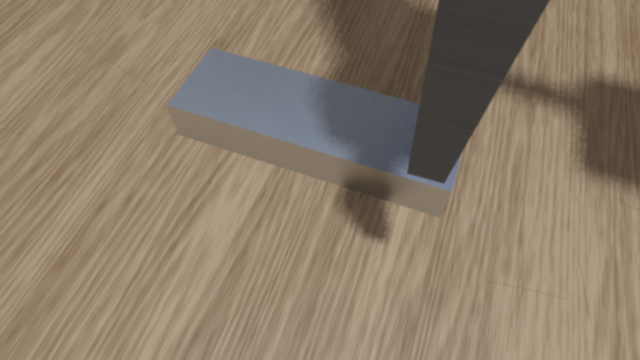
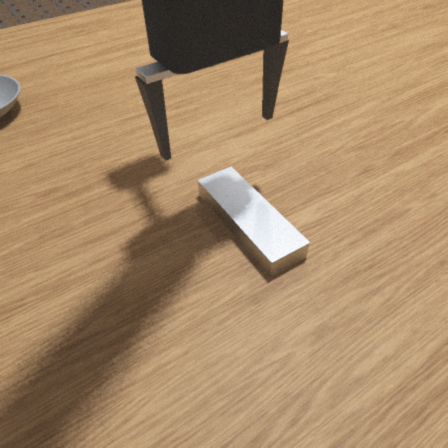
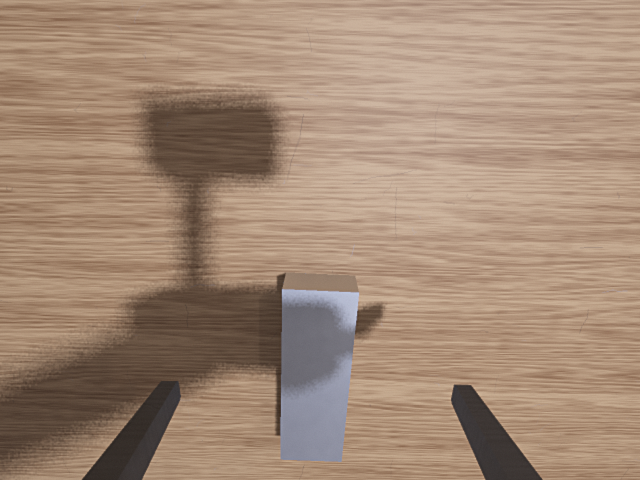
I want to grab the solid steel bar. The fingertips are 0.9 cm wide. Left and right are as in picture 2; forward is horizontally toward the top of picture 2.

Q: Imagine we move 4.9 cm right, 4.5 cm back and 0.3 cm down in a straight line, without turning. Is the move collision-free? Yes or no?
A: Yes
